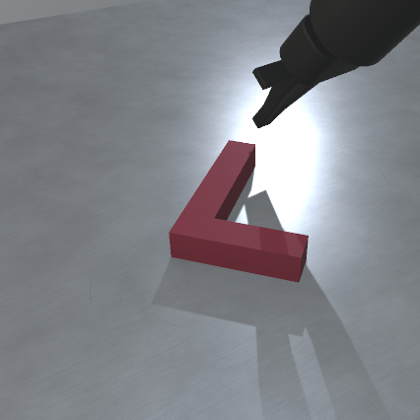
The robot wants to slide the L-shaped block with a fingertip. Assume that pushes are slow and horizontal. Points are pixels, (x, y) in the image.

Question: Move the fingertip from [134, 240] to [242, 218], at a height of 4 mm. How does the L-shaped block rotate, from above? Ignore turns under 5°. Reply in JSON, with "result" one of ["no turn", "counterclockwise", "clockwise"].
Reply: {"result": "counterclockwise"}
